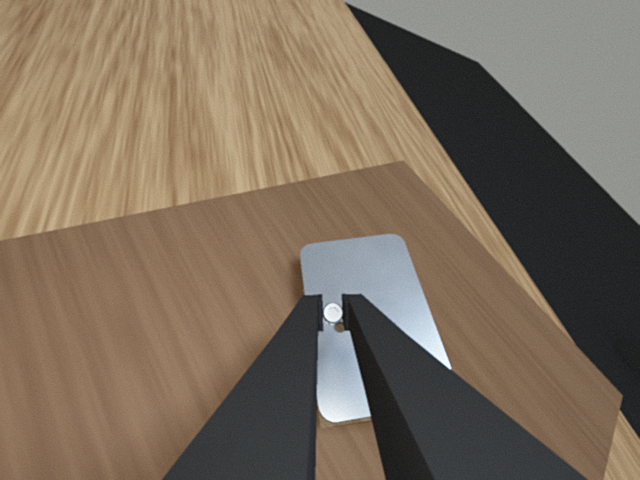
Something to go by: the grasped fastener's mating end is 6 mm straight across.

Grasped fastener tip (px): (330, 319)
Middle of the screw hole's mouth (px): (339, 326)
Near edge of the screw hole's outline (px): (339, 331)
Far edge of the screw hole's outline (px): (340, 320)
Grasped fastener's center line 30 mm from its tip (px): (333, 312)
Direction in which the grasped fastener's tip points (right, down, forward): [0.00, 0.35, 0.94]
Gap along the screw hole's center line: 11.2 mm
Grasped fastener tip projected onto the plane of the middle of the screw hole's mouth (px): (330, 326)

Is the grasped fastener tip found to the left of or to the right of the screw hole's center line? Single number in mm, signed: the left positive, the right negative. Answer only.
5.3

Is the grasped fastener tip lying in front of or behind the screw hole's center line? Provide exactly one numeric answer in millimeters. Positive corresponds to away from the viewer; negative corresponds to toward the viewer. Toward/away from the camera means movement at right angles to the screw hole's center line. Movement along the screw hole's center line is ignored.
-0.8

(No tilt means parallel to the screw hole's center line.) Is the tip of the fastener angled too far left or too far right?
Too far left

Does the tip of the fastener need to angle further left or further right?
Further right

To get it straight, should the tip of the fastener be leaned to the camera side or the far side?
Lean it 15° to the camera side.

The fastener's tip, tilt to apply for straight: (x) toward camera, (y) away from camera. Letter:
x
